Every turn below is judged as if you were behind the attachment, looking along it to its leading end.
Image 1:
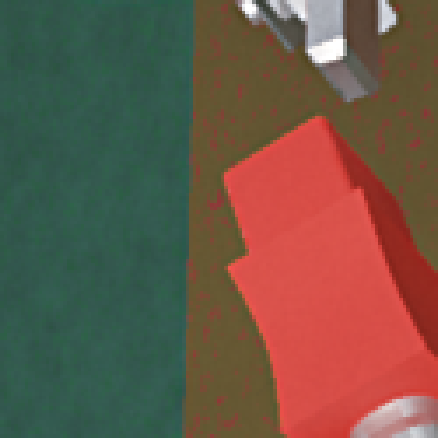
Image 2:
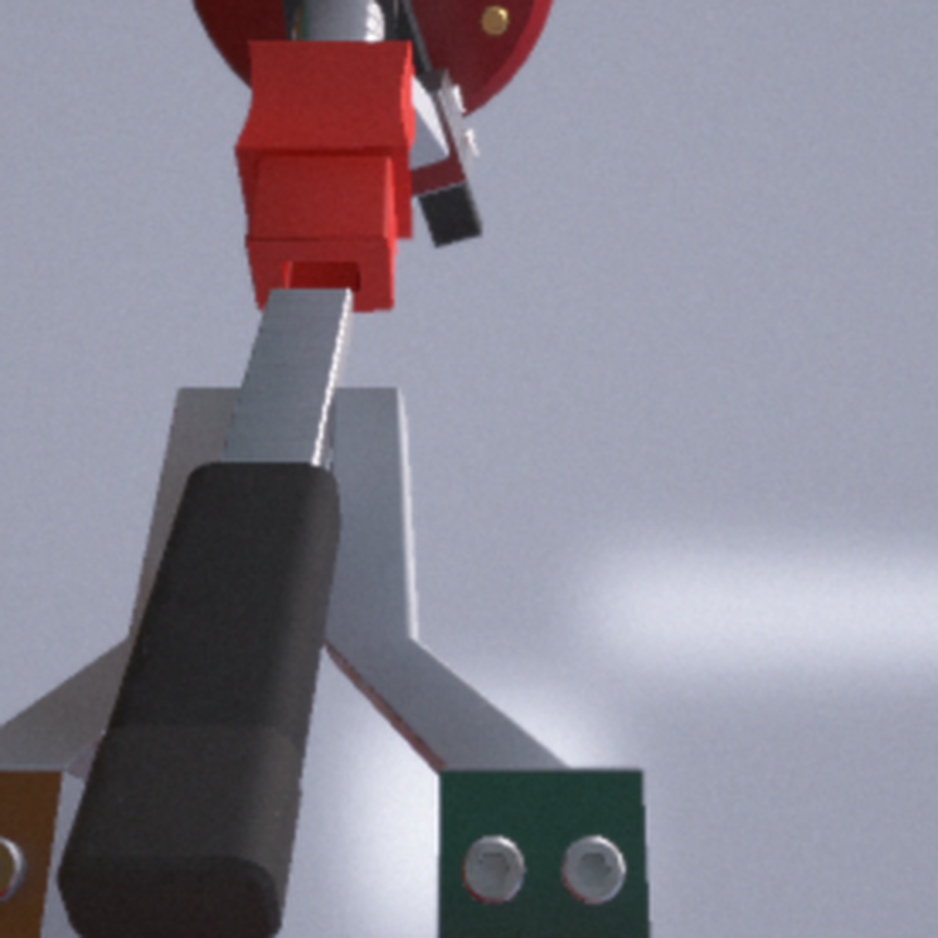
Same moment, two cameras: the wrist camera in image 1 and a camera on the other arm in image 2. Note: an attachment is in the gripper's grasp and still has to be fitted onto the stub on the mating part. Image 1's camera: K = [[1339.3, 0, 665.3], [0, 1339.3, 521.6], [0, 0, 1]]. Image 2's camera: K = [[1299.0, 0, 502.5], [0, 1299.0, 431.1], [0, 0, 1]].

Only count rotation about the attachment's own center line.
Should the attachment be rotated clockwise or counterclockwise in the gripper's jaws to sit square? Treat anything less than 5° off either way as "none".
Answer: clockwise
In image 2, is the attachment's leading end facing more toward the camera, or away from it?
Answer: toward
